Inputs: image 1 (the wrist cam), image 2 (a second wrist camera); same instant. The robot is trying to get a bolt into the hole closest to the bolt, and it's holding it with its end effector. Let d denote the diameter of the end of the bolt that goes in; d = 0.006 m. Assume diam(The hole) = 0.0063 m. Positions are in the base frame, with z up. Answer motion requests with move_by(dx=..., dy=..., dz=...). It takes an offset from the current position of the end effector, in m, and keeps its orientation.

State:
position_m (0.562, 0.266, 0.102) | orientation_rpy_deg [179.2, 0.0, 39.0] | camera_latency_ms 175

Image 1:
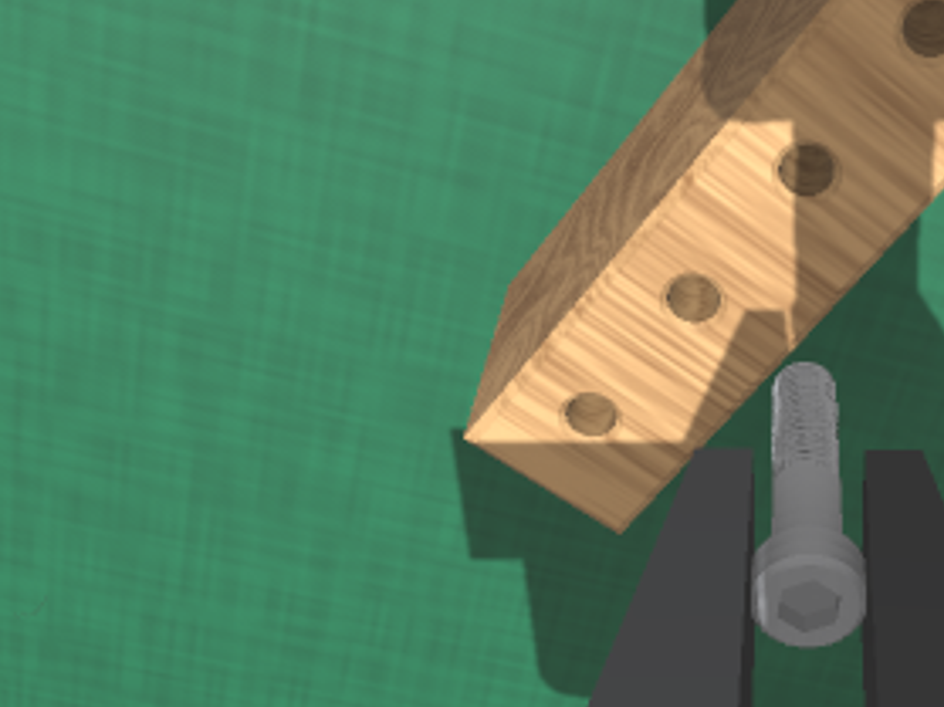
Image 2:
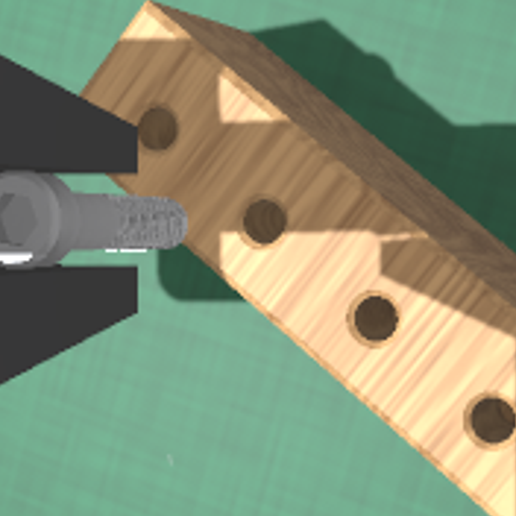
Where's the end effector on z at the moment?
0.102

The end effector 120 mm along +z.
move_by(dx=0.000, dy=0.000, dz=0.120)
